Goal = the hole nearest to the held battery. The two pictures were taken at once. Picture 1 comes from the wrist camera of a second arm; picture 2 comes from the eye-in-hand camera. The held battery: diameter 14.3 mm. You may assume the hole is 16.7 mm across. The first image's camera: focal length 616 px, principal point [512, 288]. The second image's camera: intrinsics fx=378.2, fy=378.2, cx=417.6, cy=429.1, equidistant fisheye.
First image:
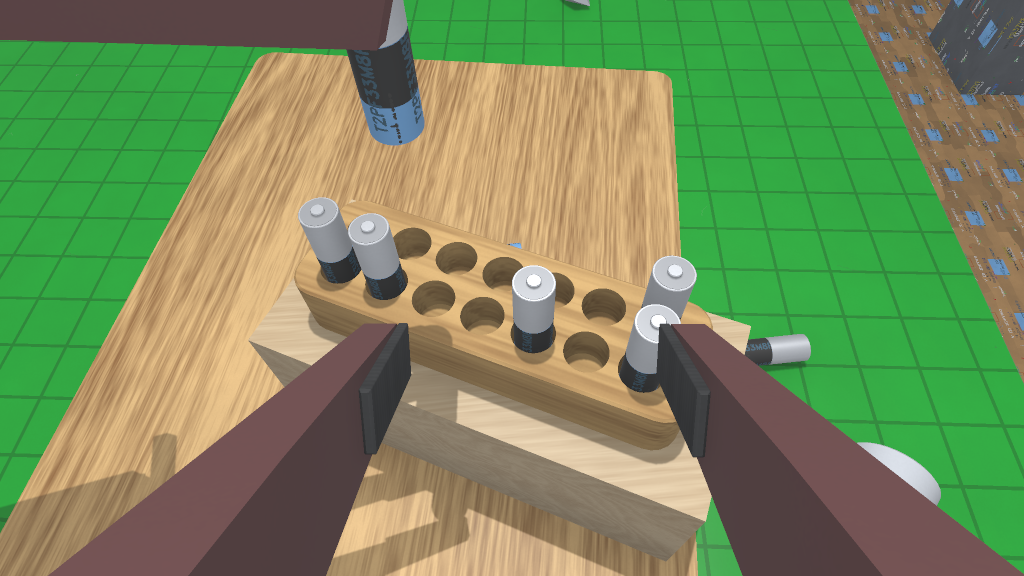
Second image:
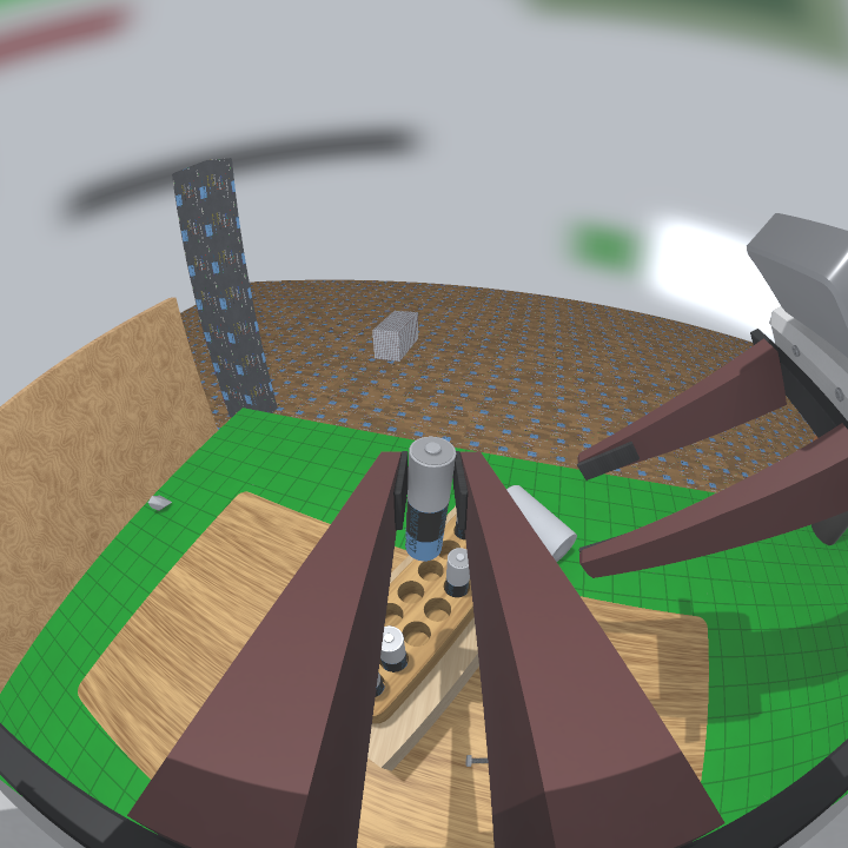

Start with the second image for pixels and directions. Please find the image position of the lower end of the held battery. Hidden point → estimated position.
[423, 546]

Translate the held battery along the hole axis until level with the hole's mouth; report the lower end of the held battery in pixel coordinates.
[424, 632]

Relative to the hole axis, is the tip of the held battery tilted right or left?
Left

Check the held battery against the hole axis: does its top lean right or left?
Right

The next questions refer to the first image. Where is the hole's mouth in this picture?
[433, 298]

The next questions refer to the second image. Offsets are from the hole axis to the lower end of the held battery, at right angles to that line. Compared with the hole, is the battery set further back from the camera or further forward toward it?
Further back

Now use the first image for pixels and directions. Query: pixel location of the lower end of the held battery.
[397, 125]

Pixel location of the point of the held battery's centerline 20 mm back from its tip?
[382, 62]

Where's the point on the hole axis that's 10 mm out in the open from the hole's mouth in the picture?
[430, 283]

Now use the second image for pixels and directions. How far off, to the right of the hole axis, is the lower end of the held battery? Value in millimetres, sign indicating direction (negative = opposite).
4.9

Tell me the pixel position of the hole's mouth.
[416, 633]

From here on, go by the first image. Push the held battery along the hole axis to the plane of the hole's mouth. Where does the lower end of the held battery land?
[438, 308]

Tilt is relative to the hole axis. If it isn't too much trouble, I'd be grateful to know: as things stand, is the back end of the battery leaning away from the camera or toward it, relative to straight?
Toward

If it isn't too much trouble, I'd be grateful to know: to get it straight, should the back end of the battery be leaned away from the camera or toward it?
Away
